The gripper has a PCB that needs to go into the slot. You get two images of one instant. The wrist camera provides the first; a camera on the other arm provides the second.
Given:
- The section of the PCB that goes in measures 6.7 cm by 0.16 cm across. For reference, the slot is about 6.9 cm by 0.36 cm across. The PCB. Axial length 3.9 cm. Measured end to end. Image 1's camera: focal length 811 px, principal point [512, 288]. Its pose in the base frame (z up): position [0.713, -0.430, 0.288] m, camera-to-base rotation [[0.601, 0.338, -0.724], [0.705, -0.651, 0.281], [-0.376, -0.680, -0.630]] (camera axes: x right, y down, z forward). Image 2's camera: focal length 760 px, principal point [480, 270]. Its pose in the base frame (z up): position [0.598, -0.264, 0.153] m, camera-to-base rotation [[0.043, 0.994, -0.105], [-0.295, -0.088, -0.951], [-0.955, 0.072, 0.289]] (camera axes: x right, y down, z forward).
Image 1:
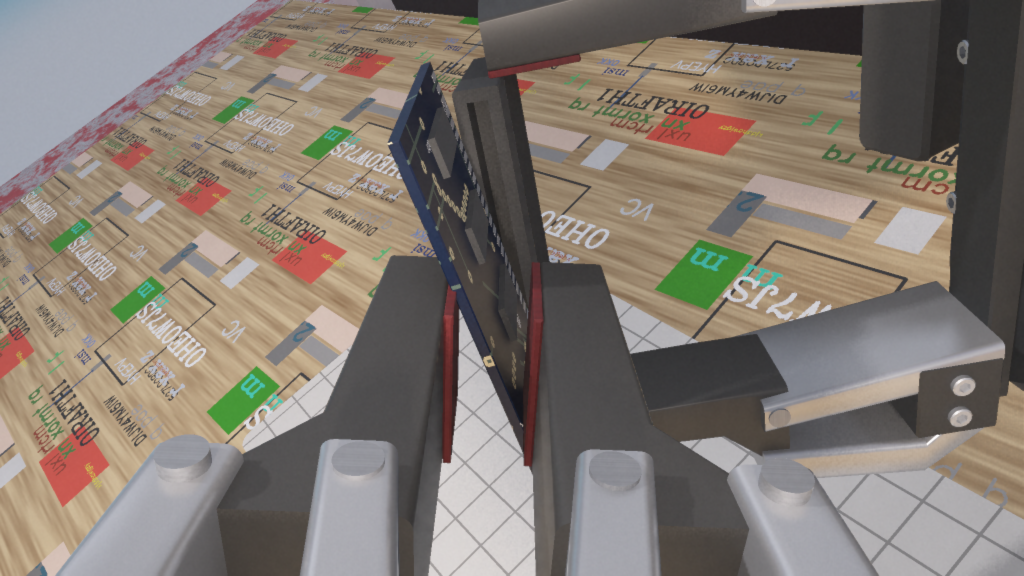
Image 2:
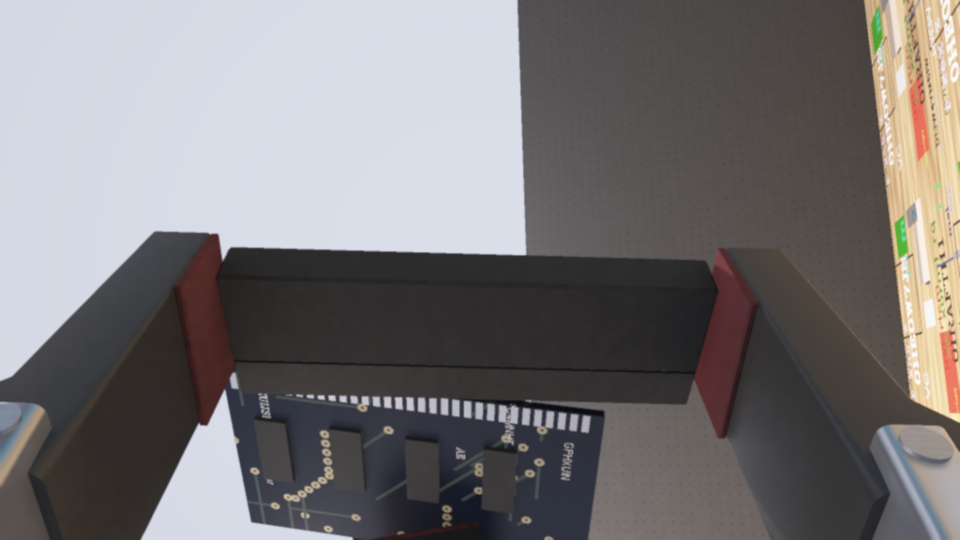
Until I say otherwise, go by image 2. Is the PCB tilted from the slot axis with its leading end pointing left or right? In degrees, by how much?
0°
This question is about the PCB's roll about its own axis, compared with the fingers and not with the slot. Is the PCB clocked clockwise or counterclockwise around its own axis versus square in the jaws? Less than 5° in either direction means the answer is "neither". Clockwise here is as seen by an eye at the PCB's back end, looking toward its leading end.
counterclockwise
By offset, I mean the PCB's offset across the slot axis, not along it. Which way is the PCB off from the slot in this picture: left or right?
left
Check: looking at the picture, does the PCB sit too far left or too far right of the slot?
Too far left
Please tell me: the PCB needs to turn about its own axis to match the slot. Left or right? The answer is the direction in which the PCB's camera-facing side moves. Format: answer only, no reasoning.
right
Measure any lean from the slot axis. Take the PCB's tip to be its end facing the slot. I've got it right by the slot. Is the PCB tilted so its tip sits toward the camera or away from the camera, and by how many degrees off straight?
Tip away from the camera, 6°
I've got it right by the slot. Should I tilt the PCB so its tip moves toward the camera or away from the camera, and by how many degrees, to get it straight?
Tip toward the camera, 6°
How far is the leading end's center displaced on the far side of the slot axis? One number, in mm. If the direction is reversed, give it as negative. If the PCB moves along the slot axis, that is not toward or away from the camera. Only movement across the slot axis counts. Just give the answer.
1.4
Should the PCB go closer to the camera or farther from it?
Closer
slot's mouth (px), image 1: [513, 282]
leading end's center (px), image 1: [497, 243]
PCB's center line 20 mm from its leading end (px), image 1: [494, 298]
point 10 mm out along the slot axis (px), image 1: [507, 309]
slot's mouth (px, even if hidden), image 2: [465, 381]
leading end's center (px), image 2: [408, 389]
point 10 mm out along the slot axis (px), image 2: [464, 422]
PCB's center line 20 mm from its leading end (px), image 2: [411, 473]
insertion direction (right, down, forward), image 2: [0.03, -0.80, -0.60]
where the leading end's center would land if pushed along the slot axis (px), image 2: [407, 376]
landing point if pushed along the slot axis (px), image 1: [499, 235]
